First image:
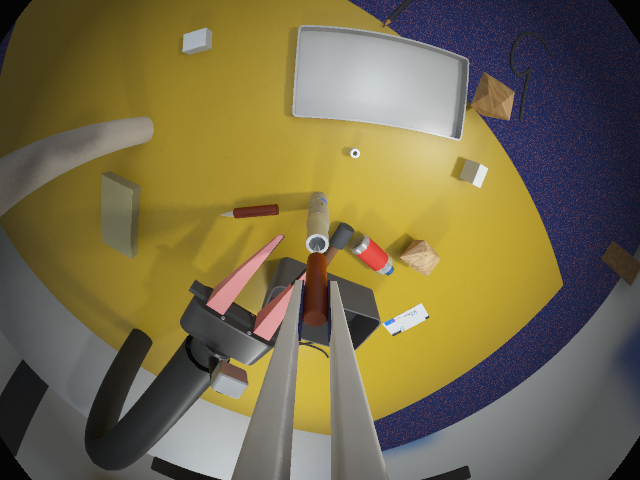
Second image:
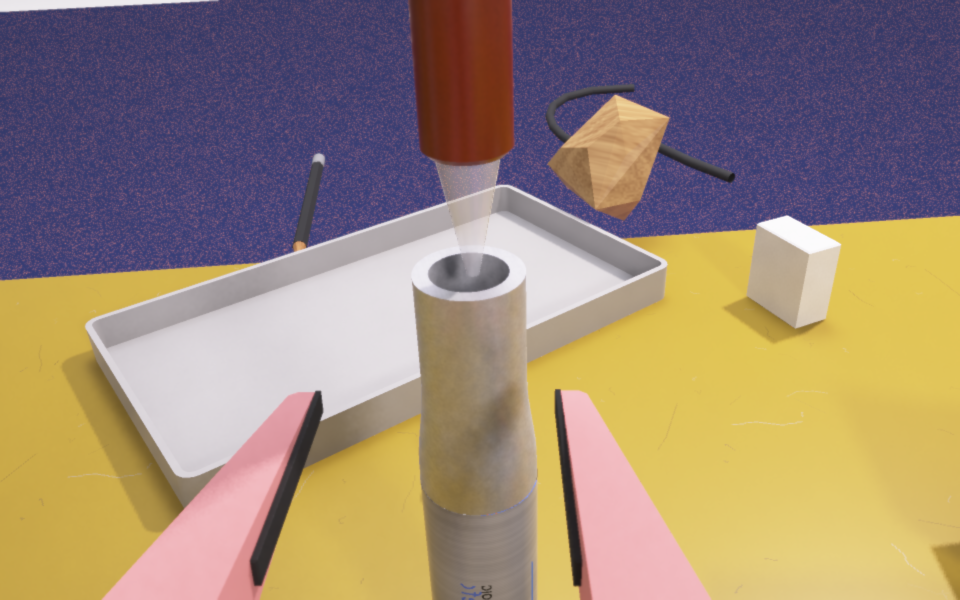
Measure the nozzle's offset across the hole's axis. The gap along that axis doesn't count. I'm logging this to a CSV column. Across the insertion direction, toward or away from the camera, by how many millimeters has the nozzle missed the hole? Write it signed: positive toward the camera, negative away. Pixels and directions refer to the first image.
-1.3
